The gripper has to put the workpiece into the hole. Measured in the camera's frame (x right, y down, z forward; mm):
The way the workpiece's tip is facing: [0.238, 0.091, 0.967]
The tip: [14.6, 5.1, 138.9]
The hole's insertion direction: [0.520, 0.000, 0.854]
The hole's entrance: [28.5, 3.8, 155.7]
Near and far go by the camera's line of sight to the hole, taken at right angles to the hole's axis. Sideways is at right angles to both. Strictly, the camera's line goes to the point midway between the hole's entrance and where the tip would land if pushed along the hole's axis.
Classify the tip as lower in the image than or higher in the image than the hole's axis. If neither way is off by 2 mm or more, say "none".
none
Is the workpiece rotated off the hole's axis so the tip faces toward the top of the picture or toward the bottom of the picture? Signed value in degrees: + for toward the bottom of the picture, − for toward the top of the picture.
4
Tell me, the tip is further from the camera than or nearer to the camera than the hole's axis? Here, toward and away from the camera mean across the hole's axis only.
Further
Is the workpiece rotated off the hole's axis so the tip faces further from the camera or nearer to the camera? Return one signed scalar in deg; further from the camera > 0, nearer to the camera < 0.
18
